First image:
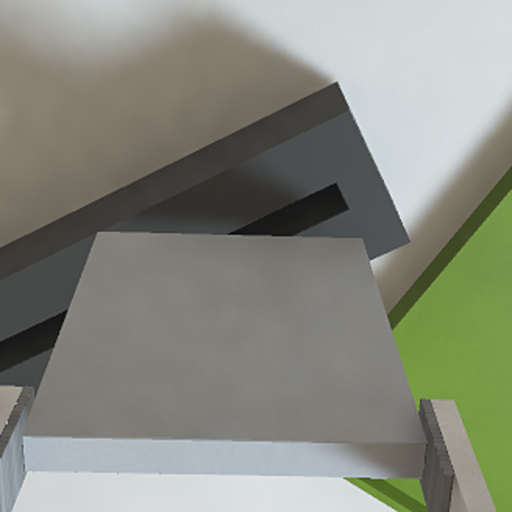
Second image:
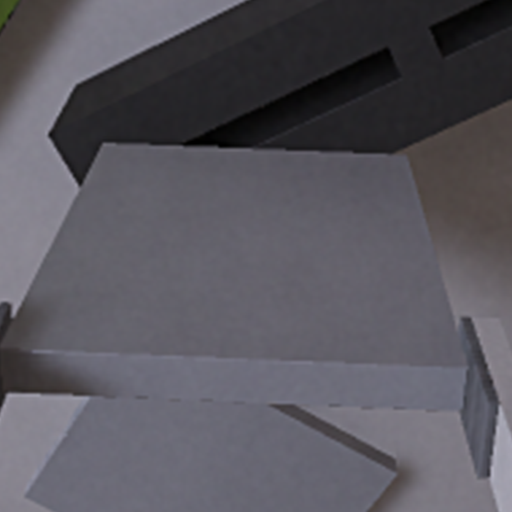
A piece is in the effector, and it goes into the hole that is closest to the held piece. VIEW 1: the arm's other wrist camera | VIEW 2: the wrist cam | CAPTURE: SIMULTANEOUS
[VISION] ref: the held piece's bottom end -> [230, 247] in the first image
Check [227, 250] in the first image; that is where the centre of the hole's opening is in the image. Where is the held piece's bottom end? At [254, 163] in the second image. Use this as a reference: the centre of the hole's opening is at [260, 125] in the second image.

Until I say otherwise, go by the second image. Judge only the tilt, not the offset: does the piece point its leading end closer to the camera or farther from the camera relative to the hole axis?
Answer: Farther
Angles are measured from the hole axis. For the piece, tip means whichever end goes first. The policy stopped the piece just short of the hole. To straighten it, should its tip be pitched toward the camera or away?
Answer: Its tip should be pitched toward the camera.
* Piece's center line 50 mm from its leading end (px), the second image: [242, 277]
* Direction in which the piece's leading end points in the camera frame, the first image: [-0.02, -0.40, 0.92]
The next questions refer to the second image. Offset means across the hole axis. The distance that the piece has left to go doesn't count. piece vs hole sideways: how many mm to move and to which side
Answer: 0.9 mm, right
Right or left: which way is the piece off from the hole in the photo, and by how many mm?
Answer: Left, 0.9 mm
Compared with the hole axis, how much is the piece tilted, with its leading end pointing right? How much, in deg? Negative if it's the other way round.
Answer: 1
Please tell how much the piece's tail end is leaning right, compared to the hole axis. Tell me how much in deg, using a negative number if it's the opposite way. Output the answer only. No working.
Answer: -1
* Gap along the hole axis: 9.8 mm
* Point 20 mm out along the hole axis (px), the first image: [224, 283]
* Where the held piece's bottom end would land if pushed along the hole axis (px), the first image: [231, 232]
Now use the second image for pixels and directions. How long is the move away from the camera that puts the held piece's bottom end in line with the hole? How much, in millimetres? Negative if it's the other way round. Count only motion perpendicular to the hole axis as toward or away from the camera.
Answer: -4.4
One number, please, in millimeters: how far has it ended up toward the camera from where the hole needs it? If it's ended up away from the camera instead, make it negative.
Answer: -4.4 mm
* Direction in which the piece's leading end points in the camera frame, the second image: [0.02, -0.34, 0.94]
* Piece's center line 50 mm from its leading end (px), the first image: [227, 357]
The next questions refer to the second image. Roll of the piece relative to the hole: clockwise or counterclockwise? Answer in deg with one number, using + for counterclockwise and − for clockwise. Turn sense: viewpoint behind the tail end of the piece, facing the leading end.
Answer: -29
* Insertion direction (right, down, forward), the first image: [0.00, -0.37, 0.93]
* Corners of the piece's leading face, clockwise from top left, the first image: [97, 231], [362, 238], [360, 264], [98, 257]
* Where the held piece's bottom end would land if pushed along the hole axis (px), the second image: [255, 146]
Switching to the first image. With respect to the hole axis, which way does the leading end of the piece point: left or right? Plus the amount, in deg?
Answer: Left, 1°
